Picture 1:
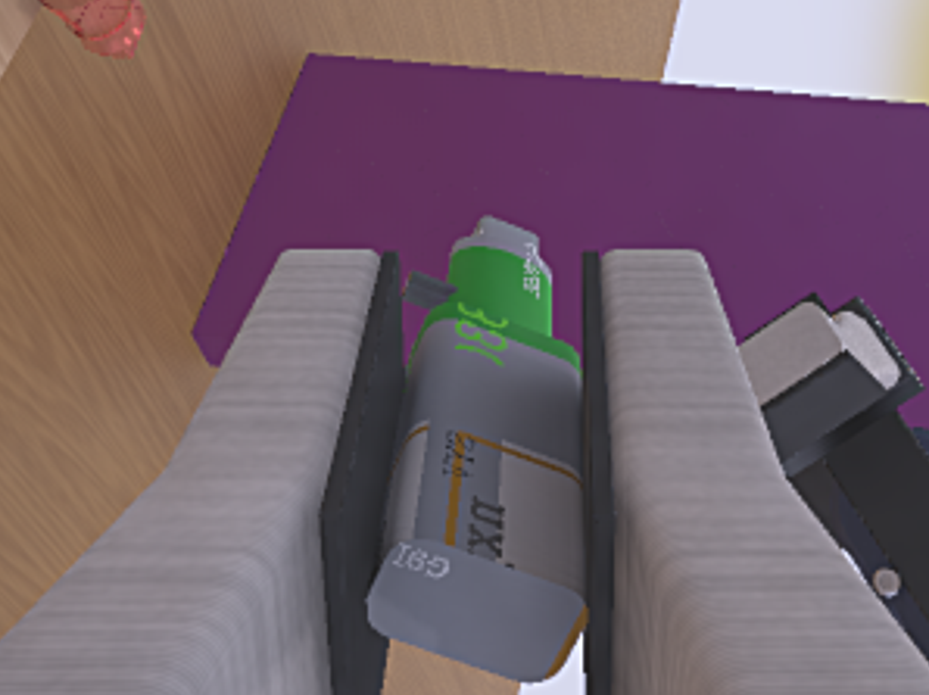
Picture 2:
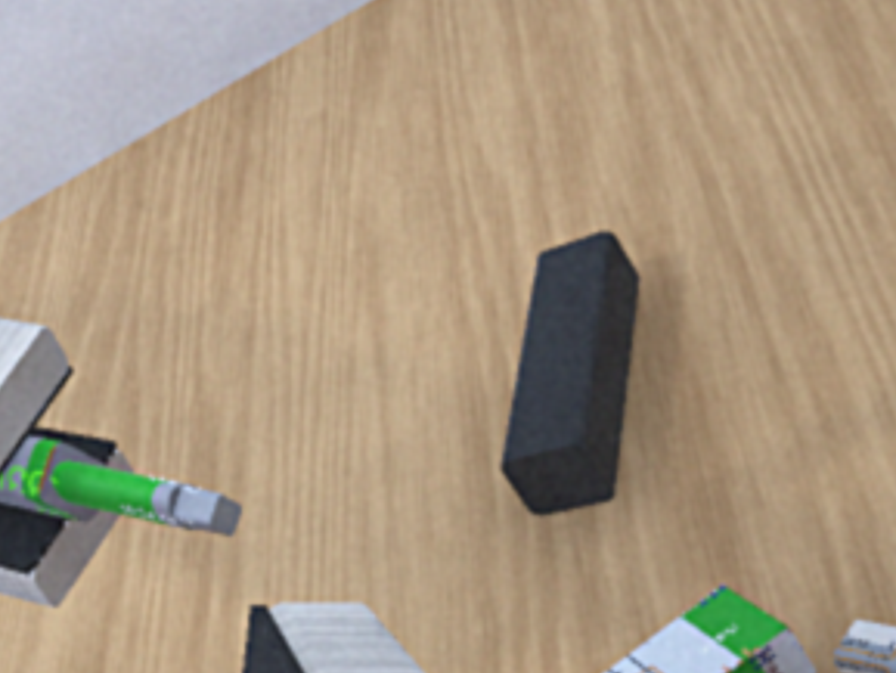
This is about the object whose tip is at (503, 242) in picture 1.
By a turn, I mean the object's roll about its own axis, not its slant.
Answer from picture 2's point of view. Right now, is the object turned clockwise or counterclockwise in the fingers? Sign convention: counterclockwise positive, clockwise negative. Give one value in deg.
23
